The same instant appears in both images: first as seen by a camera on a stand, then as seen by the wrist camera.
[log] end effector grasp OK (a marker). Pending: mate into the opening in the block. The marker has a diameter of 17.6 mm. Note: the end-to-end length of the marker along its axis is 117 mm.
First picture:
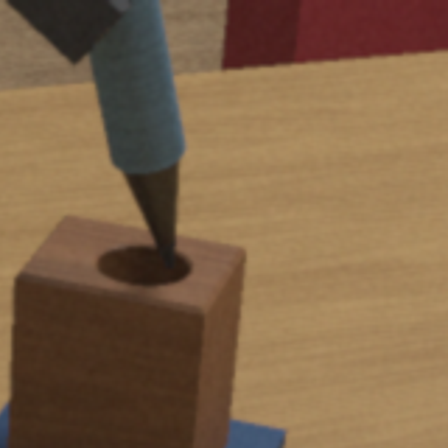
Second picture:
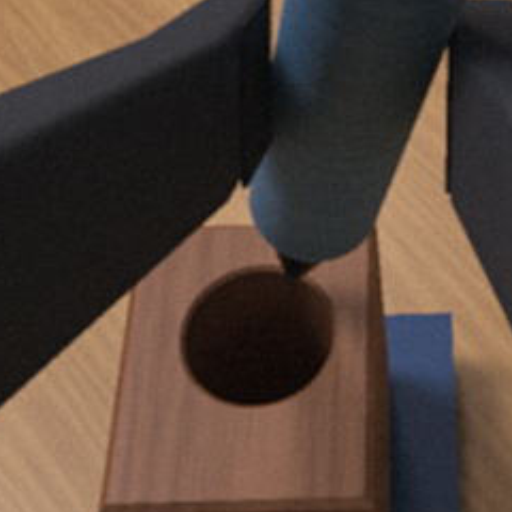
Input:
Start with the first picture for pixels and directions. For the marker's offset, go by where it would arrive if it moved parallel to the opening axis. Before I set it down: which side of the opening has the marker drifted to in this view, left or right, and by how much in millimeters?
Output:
Right, 6.5 millimeters
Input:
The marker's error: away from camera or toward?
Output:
Toward the camera.
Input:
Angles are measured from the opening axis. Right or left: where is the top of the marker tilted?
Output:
left
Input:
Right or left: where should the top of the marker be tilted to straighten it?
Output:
right
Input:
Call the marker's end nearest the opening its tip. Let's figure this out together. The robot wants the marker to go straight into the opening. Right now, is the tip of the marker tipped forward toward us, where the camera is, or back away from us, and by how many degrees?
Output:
Back away from us, 8.4 degrees.
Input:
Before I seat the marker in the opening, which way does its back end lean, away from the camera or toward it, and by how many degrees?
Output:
Toward the camera, by 8.4 degrees.
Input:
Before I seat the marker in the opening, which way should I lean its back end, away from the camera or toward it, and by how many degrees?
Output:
Away from the camera, by 8.4 degrees.
